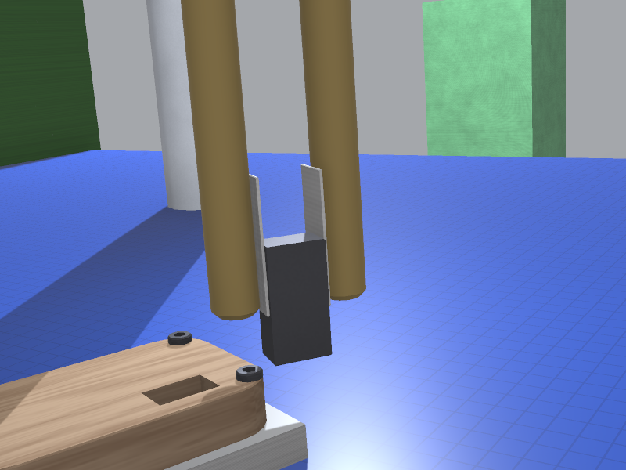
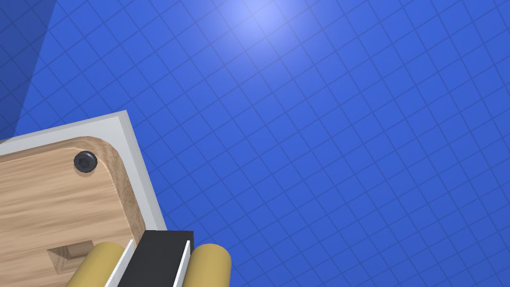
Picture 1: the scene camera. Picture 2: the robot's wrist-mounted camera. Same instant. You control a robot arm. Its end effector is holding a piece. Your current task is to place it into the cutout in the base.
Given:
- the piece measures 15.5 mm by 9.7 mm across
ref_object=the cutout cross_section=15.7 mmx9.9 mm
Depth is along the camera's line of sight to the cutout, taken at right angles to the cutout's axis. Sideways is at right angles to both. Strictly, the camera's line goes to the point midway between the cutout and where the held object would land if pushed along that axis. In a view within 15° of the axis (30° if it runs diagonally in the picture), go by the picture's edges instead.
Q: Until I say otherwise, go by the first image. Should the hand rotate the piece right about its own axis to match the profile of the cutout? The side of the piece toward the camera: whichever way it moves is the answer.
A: Yes

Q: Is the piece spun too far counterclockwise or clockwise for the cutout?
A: Clockwise

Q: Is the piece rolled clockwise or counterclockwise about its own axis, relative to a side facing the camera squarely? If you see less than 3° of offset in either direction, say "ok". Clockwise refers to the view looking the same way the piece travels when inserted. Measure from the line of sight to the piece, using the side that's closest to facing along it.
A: Counterclockwise

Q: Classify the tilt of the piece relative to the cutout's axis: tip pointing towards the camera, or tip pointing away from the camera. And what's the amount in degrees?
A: 0°

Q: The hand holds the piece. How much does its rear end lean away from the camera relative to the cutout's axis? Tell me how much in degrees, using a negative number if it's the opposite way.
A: 0

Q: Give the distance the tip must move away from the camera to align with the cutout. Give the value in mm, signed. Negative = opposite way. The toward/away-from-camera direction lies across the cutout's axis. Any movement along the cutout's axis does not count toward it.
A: -14.2

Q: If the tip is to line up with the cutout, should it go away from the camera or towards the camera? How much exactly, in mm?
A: Towards, 14.2 mm

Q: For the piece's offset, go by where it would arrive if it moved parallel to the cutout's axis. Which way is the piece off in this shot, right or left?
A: It's off to the right.

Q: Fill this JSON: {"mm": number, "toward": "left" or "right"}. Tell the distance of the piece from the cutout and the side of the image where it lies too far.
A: {"mm": 29.2, "toward": "right"}

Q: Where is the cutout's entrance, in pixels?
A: [180, 389]

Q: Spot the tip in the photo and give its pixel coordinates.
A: [297, 354]

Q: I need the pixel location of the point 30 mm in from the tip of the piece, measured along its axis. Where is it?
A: [289, 241]

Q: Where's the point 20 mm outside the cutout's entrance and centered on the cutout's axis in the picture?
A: [172, 308]

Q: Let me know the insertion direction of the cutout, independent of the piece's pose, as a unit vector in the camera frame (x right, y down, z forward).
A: [0.07, 0.97, 0.22]

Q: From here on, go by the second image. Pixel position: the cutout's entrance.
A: [74, 257]

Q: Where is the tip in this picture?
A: [170, 243]

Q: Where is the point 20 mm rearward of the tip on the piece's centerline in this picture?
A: [156, 281]

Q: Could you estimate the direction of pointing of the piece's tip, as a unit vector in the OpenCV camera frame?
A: [0.01, -0.30, 0.95]

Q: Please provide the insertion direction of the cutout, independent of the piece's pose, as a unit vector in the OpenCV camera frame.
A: [0.01, -0.30, 0.96]

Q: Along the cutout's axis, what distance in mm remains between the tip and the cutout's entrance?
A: 0.2 mm

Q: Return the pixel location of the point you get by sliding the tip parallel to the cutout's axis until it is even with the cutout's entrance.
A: [170, 242]

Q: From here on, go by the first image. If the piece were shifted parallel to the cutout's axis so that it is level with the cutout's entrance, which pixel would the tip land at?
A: [297, 355]
